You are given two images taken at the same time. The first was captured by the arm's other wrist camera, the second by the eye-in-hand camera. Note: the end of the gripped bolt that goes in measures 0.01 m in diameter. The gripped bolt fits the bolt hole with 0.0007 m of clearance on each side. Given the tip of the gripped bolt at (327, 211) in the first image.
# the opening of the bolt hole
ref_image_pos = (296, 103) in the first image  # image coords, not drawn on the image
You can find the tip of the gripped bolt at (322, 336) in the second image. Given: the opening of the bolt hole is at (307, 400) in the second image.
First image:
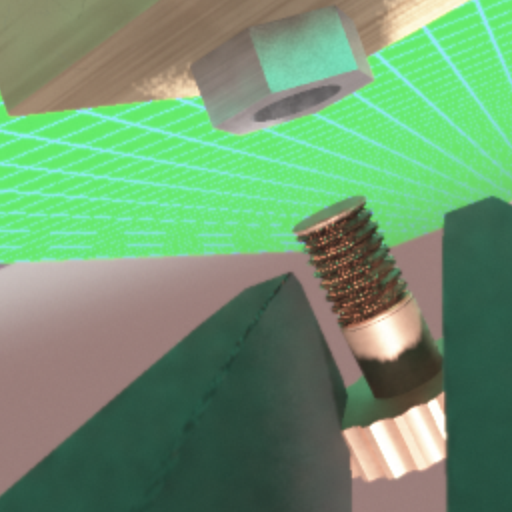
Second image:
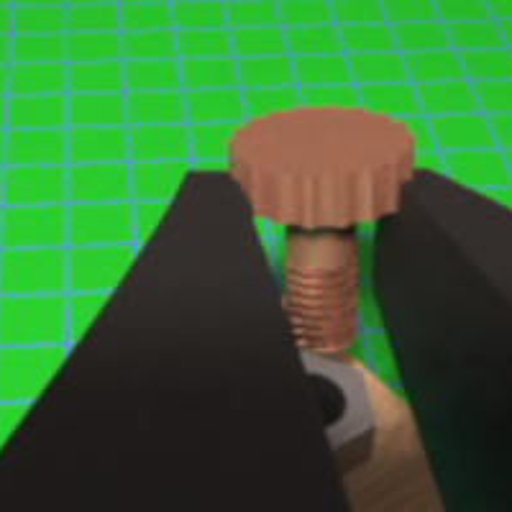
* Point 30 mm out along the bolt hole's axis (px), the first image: (383, 341)
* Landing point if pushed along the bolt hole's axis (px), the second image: (314, 399)
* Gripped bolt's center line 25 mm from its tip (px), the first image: (416, 393)
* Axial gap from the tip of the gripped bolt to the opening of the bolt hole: 13.3 mm
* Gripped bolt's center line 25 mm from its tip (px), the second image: (320, 172)
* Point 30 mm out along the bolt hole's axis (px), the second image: (326, 246)
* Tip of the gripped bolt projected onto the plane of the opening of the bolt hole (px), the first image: (289, 106)
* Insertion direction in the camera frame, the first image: [-0.35, -0.94, 0.03]
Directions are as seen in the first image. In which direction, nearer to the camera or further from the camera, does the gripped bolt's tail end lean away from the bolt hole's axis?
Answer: Further
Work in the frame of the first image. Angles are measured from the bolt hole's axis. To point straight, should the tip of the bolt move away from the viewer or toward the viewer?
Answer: away
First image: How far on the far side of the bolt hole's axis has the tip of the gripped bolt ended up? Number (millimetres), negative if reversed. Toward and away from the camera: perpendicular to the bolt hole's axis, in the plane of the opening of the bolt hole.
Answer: 0.2
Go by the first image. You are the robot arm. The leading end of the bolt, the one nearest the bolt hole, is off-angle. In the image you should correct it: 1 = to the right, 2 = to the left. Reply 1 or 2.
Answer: 1
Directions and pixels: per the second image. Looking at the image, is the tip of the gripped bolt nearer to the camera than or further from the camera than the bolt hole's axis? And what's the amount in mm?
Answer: Further, 0.3 mm
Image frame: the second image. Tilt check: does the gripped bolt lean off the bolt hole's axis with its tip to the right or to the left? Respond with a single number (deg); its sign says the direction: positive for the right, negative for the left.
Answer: 6.5
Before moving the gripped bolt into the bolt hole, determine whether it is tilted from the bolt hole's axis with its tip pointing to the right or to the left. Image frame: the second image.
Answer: Right
